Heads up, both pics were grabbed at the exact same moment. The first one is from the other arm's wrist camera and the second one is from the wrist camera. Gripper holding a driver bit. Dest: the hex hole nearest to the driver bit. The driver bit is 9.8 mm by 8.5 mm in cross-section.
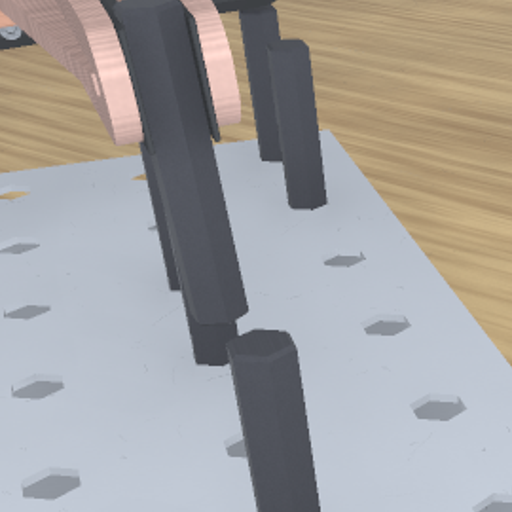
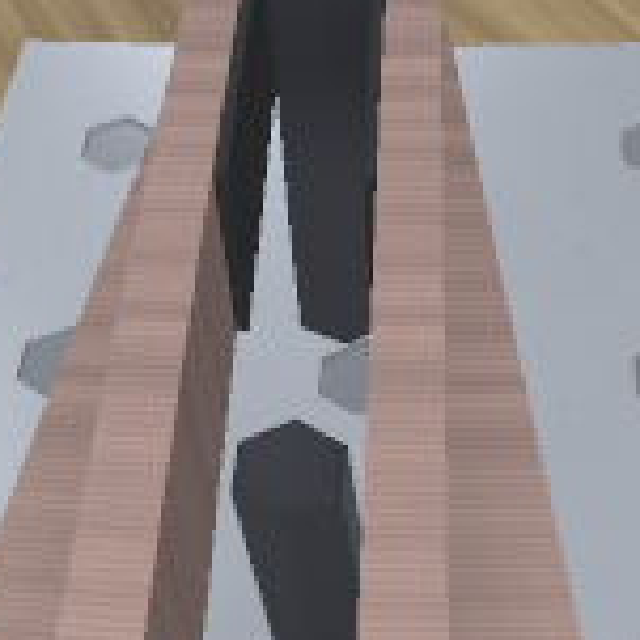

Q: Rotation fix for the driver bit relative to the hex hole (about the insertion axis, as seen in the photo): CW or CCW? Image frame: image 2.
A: CW

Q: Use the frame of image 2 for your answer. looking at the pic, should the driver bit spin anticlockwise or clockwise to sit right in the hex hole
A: clockwise

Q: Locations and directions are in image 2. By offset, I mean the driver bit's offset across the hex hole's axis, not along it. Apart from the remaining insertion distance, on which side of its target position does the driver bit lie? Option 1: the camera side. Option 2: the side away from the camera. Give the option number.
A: 1

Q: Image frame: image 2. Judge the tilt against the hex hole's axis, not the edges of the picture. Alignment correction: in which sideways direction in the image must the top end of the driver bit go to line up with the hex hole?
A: Left

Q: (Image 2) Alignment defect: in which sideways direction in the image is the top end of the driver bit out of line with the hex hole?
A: Right
